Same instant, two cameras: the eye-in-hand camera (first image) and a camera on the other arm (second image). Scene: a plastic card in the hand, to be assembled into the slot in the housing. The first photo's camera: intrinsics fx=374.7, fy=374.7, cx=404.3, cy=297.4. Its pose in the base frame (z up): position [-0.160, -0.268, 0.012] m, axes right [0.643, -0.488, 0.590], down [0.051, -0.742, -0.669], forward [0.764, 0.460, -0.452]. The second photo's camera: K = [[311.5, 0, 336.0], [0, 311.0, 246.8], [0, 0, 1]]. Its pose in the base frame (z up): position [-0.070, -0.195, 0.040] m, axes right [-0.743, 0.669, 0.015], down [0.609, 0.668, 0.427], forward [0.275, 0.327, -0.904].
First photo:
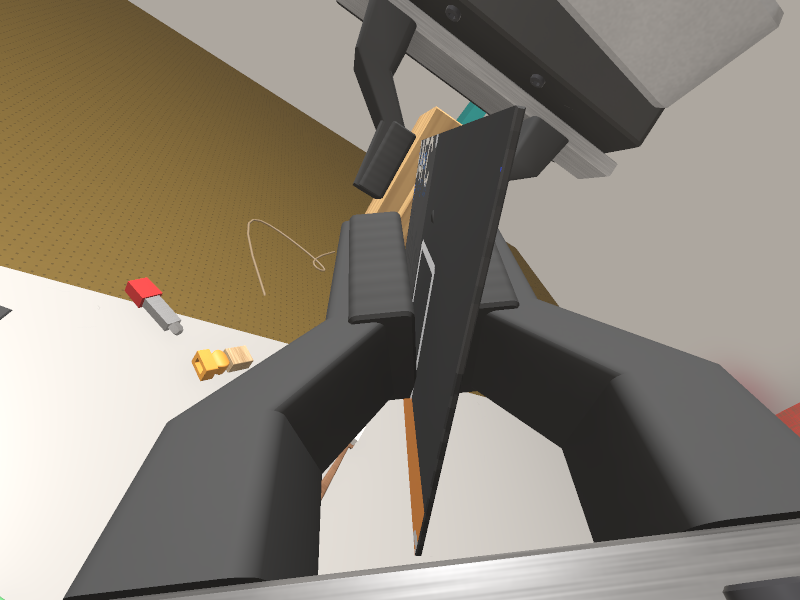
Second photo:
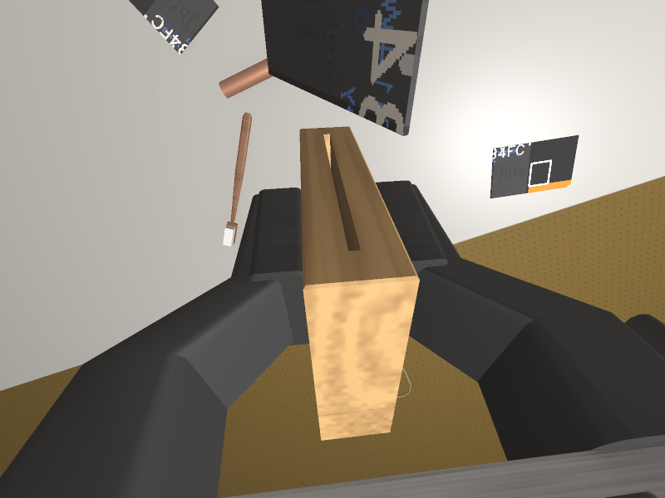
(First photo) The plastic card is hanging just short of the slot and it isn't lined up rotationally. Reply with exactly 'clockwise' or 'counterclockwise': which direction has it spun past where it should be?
counterclockwise
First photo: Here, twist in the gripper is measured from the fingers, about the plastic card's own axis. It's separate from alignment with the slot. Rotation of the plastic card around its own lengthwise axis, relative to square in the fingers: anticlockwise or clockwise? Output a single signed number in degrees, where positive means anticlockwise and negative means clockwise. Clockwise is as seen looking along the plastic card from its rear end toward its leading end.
-13
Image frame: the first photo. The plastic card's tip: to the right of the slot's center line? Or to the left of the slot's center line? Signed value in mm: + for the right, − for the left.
1.3
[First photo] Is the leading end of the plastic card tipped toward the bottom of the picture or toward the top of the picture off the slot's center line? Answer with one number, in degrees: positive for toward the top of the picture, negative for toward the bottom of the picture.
-1
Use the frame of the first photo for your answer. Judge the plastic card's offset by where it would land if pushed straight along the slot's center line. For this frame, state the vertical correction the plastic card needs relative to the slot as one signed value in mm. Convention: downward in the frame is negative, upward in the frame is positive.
+3.8 mm
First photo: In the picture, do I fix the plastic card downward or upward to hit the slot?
Fix it upward in the picture.
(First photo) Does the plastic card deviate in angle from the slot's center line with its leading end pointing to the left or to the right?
Right
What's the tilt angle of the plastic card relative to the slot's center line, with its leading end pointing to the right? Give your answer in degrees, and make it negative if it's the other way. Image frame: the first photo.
2
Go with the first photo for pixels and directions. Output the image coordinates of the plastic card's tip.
(409, 230)
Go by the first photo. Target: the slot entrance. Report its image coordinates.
(401, 211)
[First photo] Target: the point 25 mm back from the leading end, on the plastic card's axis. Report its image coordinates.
(415, 249)
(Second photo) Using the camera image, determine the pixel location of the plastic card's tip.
(317, 95)
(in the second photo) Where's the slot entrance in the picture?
(336, 173)
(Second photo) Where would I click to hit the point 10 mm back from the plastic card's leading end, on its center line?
(315, 33)
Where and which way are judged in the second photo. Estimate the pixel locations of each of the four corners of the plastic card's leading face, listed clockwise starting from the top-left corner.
(270, 75), (274, 75), (401, 132), (396, 133)
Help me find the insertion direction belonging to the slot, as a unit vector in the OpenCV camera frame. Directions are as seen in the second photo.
[0.02, 0.79, 0.61]
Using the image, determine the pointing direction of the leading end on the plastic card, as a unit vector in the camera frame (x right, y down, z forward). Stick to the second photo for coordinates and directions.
[-0.02, 0.79, 0.61]
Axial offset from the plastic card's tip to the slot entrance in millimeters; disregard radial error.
15.2 mm
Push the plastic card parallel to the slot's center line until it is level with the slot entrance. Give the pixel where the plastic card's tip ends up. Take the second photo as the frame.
(321, 169)
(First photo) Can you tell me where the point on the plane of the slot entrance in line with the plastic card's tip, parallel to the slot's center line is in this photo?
(405, 221)
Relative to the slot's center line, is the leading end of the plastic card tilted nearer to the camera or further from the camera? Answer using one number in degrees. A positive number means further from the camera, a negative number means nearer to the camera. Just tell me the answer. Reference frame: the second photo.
0
